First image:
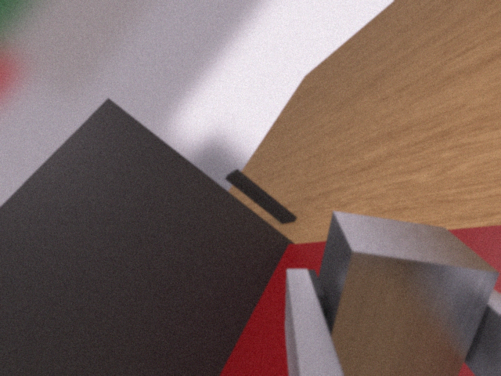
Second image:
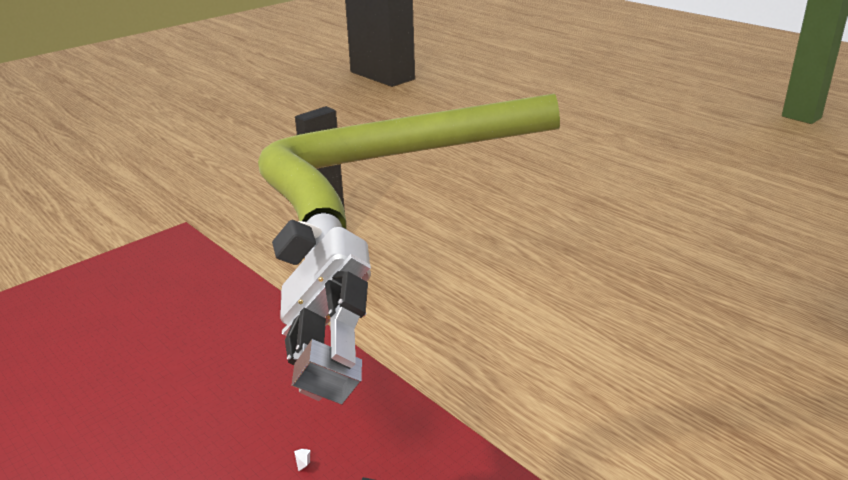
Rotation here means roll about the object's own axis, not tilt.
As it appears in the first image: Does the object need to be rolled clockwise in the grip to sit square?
no

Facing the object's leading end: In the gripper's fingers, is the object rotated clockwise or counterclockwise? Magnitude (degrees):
8° counterclockwise
